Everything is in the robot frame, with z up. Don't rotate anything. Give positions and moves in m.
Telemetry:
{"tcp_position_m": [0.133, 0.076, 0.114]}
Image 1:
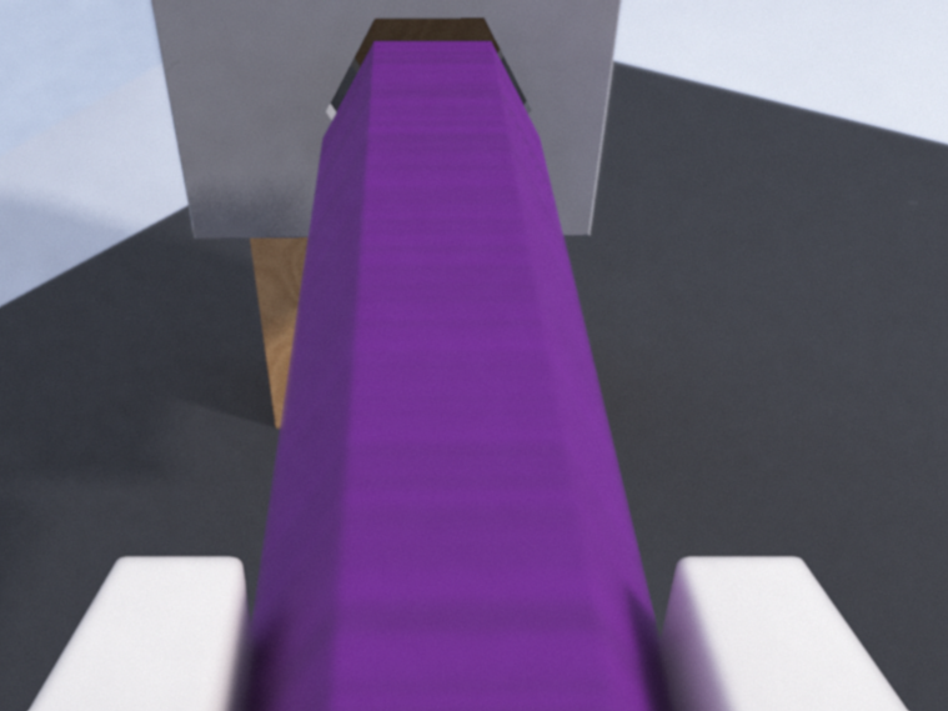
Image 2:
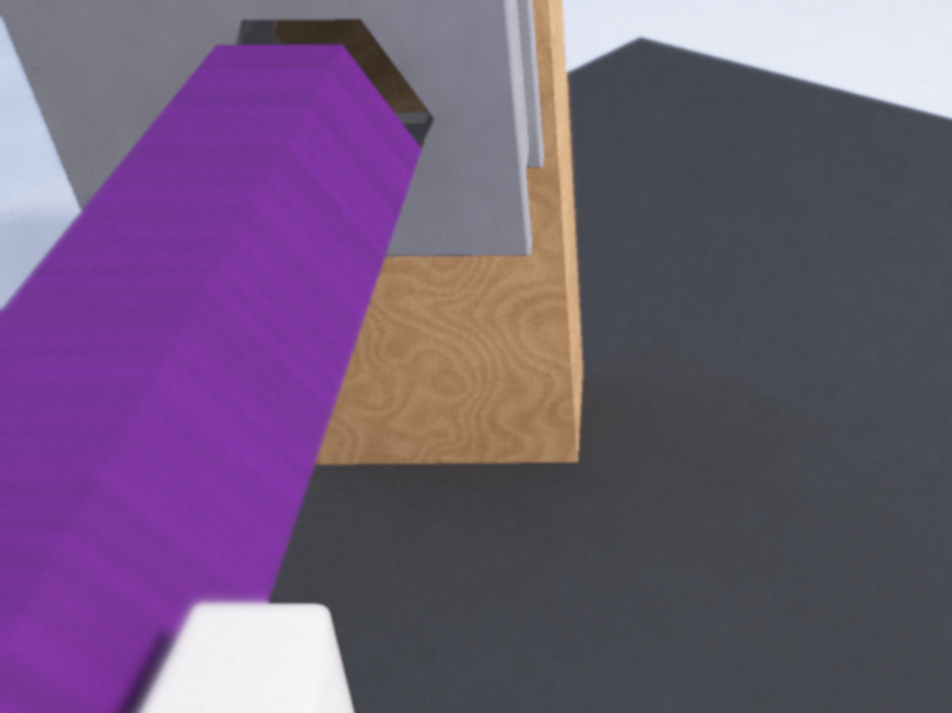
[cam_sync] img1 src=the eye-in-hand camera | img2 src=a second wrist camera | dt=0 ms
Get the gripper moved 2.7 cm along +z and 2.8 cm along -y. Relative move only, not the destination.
[0.000, -0.028, 0.027]
